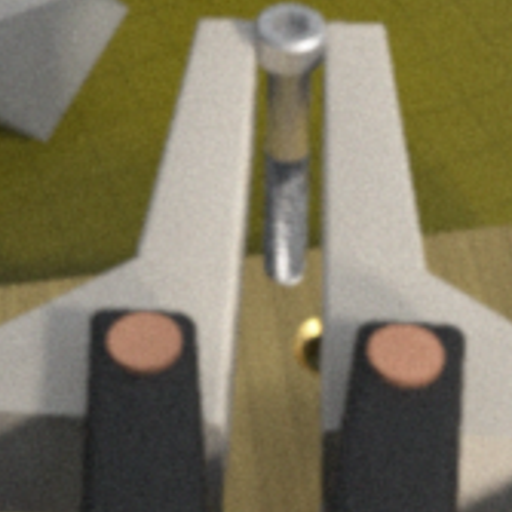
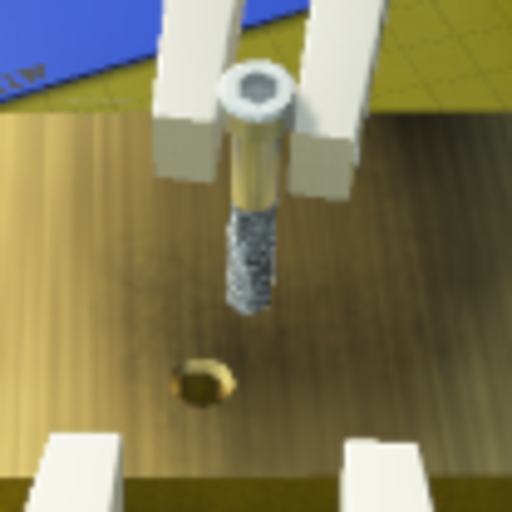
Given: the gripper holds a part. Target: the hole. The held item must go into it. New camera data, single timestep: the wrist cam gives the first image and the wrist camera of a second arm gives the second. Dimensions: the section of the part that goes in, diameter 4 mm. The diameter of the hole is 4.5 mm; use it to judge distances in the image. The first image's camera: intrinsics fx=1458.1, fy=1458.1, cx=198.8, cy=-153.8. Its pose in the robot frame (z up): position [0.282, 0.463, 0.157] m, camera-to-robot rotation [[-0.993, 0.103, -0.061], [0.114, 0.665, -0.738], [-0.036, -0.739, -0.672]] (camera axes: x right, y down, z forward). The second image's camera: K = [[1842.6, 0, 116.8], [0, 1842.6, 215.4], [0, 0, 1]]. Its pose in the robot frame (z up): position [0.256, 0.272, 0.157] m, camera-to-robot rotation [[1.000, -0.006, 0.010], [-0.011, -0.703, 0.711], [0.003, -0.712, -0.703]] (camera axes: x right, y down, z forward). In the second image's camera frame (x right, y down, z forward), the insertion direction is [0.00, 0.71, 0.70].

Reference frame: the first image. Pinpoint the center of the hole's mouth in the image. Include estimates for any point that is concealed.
(323,347)
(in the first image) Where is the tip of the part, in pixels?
(284,269)
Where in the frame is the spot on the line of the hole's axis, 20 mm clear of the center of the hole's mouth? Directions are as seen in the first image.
(328,238)
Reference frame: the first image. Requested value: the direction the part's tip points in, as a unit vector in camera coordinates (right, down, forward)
[0.01, 0.85, 0.53]
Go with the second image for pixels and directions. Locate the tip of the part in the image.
(250,296)
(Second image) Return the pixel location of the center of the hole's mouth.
(201,382)
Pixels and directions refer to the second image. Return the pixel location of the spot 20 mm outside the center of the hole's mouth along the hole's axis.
(209,238)
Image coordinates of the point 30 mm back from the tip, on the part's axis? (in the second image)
(258,89)
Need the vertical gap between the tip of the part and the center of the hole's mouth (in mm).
13.5 mm
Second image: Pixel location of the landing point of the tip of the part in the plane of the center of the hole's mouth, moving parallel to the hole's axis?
(242,391)
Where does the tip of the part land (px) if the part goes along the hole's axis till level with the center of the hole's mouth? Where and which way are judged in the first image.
(283,341)
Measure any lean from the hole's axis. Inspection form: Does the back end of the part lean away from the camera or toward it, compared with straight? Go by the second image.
The back end leans 10.2° toward the camera.
